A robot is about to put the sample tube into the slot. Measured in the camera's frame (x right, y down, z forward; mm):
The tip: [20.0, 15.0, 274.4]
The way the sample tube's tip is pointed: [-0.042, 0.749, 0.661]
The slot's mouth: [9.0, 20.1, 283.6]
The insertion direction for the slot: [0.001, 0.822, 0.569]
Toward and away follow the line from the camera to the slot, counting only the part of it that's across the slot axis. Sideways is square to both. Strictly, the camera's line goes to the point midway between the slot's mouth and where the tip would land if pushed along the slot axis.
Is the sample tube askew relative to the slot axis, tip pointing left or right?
Left
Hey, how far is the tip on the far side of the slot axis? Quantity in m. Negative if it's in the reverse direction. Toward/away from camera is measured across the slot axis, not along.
-0.004
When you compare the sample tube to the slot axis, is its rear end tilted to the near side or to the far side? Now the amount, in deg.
7° to the near side
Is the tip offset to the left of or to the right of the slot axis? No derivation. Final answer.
Right
